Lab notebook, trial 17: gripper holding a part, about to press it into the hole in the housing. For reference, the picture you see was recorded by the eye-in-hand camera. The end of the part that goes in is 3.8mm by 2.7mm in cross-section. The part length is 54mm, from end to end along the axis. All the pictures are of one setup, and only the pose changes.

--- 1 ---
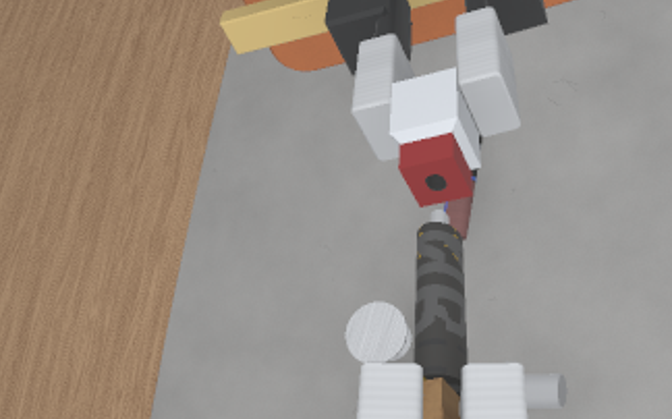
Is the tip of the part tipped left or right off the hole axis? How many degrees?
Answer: 0 degrees
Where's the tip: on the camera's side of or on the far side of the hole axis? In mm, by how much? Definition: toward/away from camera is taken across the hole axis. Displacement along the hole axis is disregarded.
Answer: far side, 1.5 mm

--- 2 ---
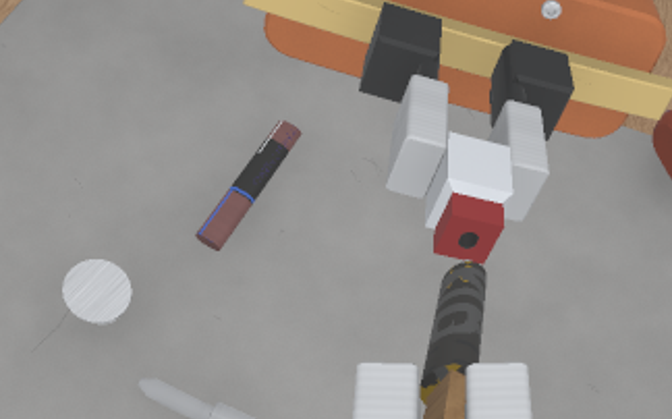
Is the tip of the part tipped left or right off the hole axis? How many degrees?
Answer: right, 4 degrees
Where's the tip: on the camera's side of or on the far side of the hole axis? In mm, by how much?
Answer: far side, 1.6 mm

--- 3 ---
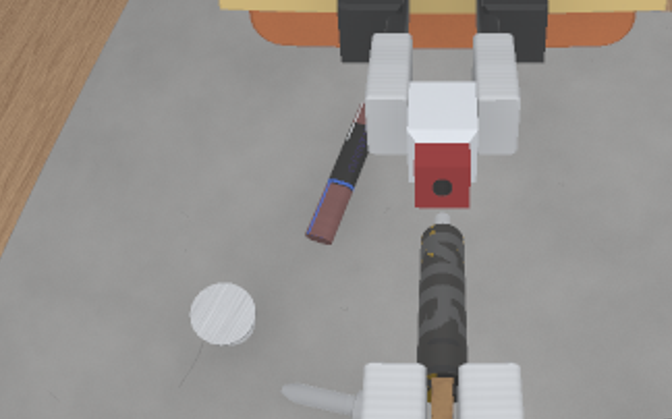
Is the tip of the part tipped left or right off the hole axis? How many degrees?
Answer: 0 degrees
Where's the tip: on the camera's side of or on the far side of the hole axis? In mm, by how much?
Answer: 0.0 mm

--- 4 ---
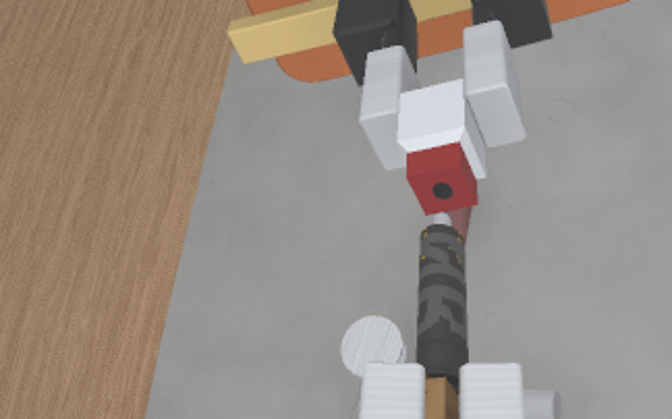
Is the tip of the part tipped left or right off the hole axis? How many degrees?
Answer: 0 degrees
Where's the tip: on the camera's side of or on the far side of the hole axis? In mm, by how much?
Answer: 0.0 mm

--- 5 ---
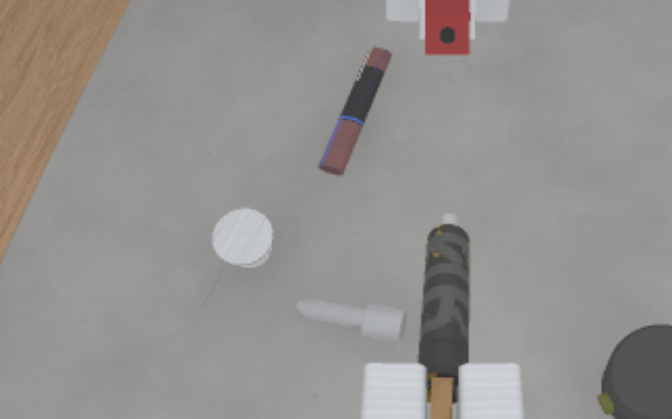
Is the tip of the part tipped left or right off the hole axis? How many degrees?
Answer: right, 2 degrees
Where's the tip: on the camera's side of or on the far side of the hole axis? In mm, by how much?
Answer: far side, 1.6 mm

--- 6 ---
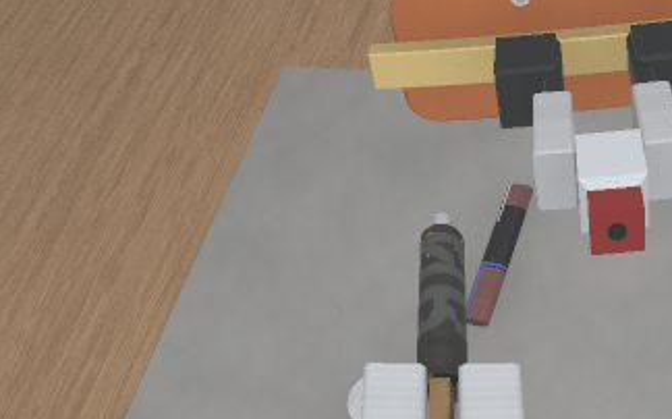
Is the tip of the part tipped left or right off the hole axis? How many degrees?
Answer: left, 5 degrees
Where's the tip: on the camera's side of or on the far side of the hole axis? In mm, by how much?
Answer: camera's side, 7.6 mm

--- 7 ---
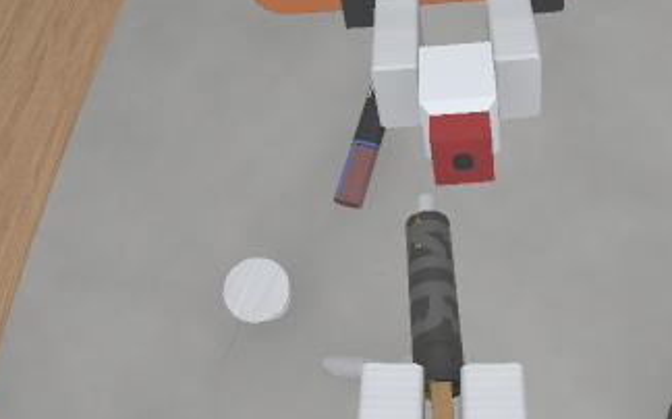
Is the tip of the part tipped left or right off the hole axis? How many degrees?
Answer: left, 2 degrees
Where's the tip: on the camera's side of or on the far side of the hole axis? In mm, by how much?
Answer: far side, 6.6 mm

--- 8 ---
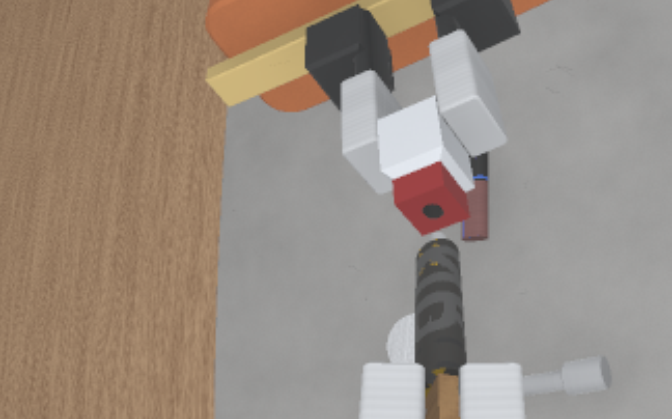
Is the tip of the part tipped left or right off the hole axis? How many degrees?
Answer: right, 4 degrees
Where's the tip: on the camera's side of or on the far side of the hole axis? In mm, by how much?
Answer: 0.0 mm
